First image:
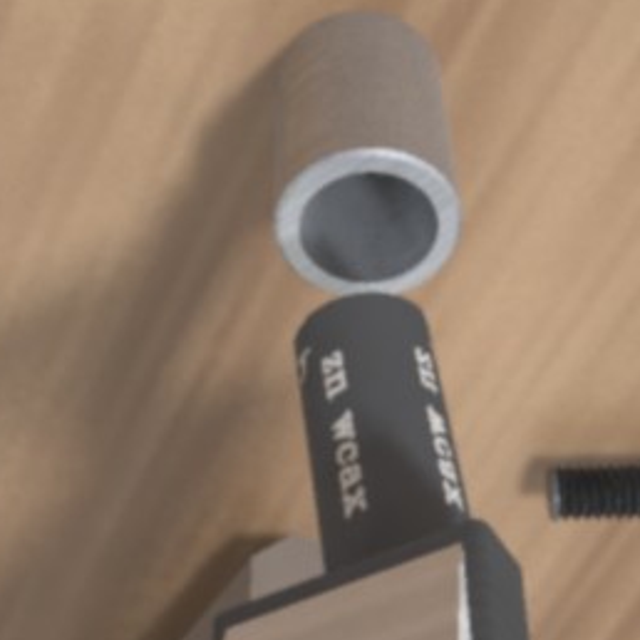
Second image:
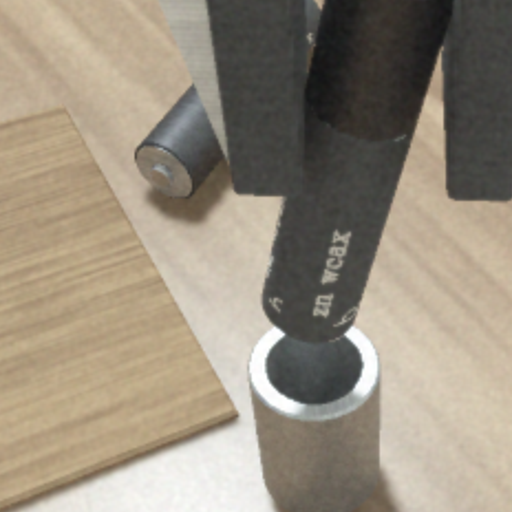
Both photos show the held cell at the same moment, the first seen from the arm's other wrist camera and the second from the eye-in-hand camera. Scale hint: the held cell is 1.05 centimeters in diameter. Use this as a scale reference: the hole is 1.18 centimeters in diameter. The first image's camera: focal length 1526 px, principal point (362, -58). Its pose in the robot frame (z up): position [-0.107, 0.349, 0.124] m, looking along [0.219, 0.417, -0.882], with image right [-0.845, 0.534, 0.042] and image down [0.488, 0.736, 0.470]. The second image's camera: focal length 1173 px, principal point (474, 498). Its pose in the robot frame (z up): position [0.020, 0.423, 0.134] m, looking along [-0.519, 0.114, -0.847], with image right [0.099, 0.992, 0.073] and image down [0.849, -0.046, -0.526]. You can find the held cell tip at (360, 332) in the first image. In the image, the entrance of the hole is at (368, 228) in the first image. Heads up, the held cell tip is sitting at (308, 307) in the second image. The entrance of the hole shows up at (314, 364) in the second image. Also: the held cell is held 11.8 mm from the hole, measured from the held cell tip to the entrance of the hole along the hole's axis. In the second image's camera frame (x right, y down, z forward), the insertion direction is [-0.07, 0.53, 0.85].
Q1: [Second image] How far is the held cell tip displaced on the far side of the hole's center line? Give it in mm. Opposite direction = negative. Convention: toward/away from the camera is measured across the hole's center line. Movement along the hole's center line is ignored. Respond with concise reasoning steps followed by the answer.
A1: The second image: tip at (308, 307), hole at (314, 364)
The first image: tip at (360, 332), hole at (368, 228)
Let g be the gap along the axis, d the offset away from the second image's camera, and s the offset to the right in the second image
s ≈ -0.2 mm
In the second image it looks 6.3 mm out along the axis: 0.62 g + 0.78 d = 6.3
In the first image it looks 7.8 mm out along the axis: 0.63 g - 0.39 d + 0.67 s = 7.8
Solving: g = 11.8 mm, d = -1.3 mm
Final answer: -1.3
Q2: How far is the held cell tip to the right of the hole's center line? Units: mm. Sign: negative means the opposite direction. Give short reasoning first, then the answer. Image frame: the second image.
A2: Tip at (308, 307), hole at (314, 364)
Gap along the axis ≈ 11.8 mm
Pushed straight in, it lands at (313, 373)
Its miss has a component of 1.6 px to the left
Scale that way ≈ 8.48 px/mm
Offset = 1.6 / 8.48 = 0.2 mm
Final answer: -0.2
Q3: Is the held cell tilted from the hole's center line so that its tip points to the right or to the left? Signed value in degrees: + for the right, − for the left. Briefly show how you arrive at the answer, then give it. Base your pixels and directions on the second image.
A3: Tip at (308, 307)
30 mm back along its center line: (365, 90)
If it were straight, that would be at (292, 82)
The difference has a component of 72.3 px to the right
At about 11.3 px/mm, that's 72.3 / 11.3 = 6.4 mm
Its rear end leans asin(6.4 / 30) = 12° that way, so its tip points to the left
Final answer: -12
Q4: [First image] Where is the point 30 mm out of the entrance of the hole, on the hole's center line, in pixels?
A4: (389, 515)
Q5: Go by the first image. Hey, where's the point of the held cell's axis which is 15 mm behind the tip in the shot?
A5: (391, 508)
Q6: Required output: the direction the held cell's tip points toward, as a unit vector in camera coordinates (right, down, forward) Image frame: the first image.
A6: [-0.15, -0.62, 0.77]
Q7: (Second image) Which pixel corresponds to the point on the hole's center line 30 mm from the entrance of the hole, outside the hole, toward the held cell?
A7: (301, 173)
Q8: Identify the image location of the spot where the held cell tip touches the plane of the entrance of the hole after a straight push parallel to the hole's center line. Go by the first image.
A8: (354, 234)
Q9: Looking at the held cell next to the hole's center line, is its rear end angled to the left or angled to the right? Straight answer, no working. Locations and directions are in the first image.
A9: right
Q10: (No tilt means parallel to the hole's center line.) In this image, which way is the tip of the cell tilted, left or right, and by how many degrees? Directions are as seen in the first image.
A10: Left, 6 degrees
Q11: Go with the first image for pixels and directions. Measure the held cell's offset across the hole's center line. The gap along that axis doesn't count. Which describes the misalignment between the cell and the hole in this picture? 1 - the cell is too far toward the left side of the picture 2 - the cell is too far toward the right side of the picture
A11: 1
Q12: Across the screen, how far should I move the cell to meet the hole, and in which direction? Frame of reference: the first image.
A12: 1.2 mm to the right
